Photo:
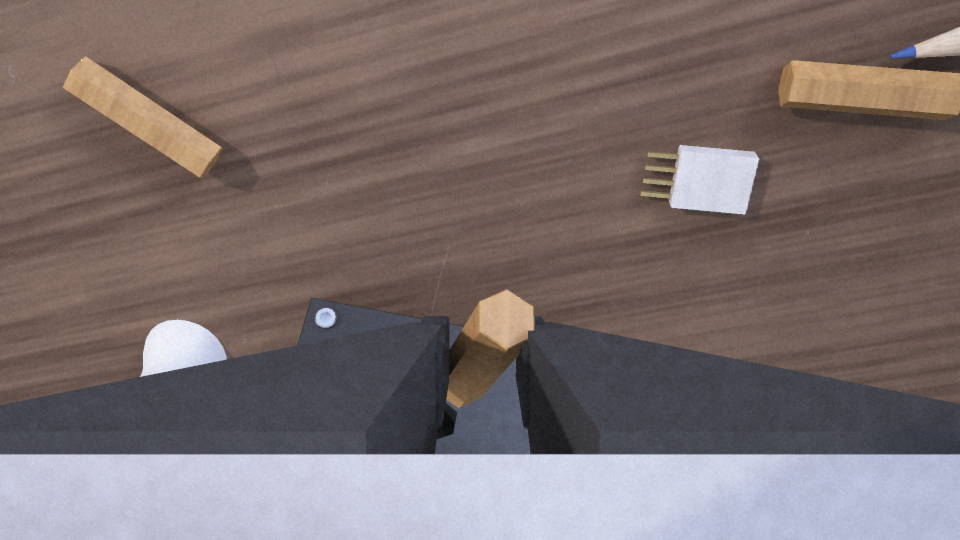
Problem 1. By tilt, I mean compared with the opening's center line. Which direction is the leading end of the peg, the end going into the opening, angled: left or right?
left
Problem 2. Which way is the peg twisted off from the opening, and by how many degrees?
Counterclockwise, 9°
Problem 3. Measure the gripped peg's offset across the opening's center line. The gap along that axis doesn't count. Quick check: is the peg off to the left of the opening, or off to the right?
It's off to the right.
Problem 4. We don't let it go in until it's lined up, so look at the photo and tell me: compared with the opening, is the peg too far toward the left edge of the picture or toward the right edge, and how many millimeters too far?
Toward the right edge, 3.7 mm
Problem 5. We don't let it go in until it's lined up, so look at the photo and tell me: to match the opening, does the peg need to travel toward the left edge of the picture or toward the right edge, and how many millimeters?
Toward the left edge, 3.7 mm
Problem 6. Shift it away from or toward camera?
Away
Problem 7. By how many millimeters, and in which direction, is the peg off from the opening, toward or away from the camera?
2.0 mm toward the camera
